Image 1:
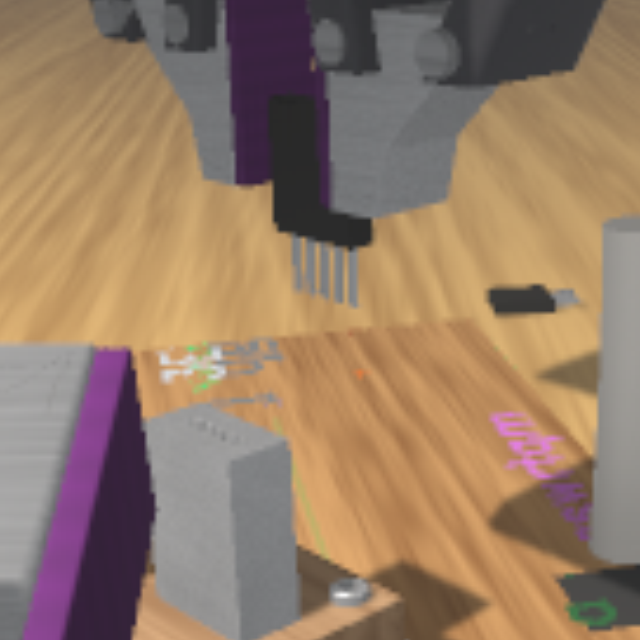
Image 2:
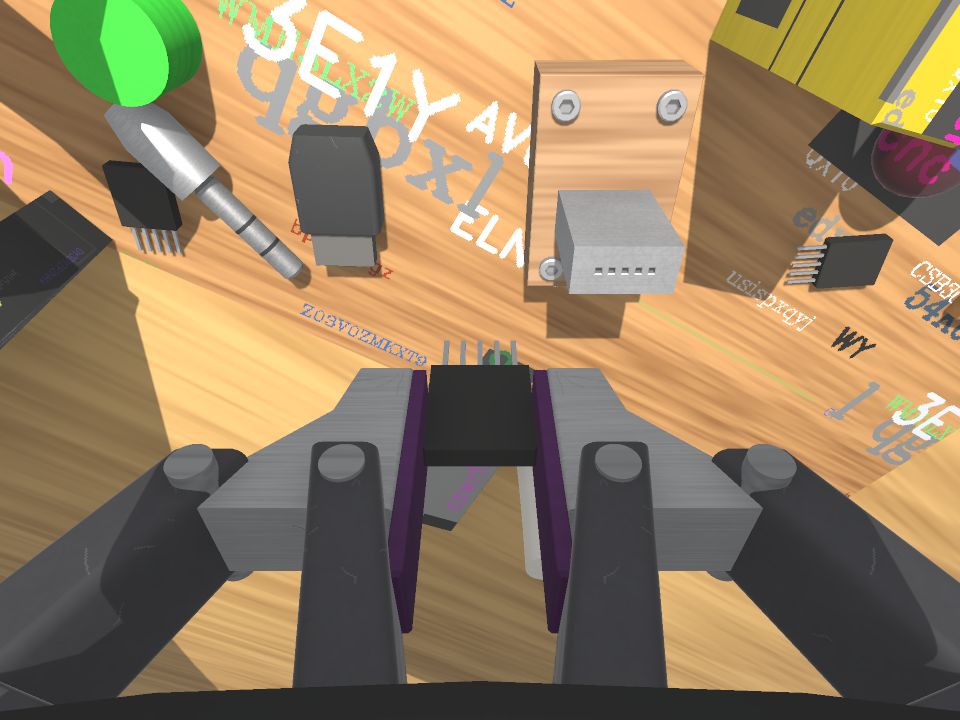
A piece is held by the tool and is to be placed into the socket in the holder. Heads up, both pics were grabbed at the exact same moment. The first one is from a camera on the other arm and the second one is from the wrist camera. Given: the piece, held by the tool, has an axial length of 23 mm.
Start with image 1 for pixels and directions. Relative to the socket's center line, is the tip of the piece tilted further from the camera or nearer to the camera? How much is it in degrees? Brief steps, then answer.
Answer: If it were straight, the piece would be seen about 73° from end-on
It's seen about 73° from end-on
Its rear end leans 73 - 73 = 0°
Answer: 0 deg

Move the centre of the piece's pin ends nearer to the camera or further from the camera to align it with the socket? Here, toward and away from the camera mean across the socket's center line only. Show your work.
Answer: Image 1: tip at [325, 298], socket at [214, 430]
Image 2: tip at [479, 342], socket at [625, 271]
Let g be the gap along the axis, d the offset away from image 1's camera, and s the offset to the right in image 1
s ≈ 15.1 mm
In image 1 it looks 14.2 mm out along the axis: 0.93 g + 0.37 d - 0.01 s = 14.2
In image 2 it looks 1.3 mm out along the axis: 0.54 g + 0.76 d + 0.37 s = 1.3
Solving: g = 24.6 mm, d = -23.1 mm
Answer: Further

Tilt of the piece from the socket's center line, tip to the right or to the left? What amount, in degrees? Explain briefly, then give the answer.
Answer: Tip at [325, 298]
10 mm back along its center line: [322, 215]
If it were straight, that would be at [322, 215]
The difference has a component of 0.0 px to the left
At about 8.65 px/mm, that's 0.0 / 8.65 = 0.0 mm
Its rear end leans asin(0.0 / 10) = 0° that way
Answer: 0 deg

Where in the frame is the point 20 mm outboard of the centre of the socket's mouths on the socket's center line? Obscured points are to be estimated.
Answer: [203, 289]

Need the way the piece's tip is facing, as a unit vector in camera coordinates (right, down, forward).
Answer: [0.03, 0.95, 0.31]

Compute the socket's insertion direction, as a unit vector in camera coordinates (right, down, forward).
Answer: [0.03, 0.95, 0.31]

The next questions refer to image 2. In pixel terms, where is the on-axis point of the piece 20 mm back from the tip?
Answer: [479, 438]

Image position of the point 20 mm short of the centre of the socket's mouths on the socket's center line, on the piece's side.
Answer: [650, 332]

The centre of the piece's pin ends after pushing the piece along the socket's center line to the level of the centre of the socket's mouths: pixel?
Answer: [479, 263]

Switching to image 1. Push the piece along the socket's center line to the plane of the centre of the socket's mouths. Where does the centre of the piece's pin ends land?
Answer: [335, 493]

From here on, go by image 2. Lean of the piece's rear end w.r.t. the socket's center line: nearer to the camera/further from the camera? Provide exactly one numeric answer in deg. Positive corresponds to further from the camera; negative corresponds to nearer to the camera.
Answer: 0
